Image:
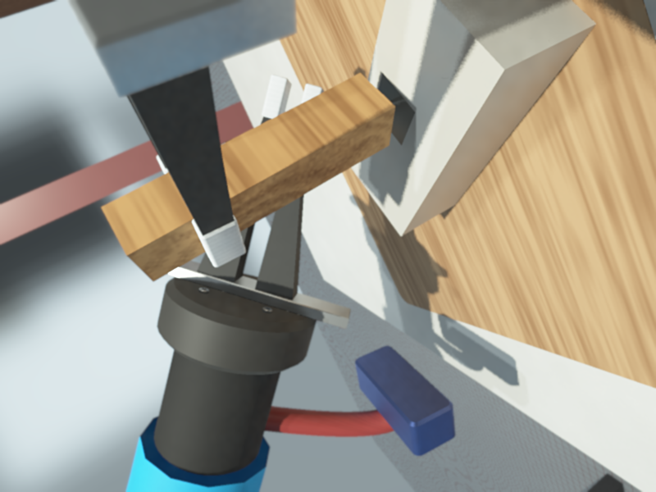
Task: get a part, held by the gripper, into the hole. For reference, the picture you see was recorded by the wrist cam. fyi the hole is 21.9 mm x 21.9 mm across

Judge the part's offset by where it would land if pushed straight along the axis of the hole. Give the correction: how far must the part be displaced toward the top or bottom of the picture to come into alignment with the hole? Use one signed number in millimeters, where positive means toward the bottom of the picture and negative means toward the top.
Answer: +3 mm

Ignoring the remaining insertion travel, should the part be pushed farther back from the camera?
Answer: Yes.

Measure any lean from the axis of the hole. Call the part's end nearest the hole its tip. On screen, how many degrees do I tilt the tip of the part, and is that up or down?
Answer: 2.7°, down

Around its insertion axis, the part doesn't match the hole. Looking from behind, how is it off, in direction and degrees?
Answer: Counter-clockwise by 7.9°
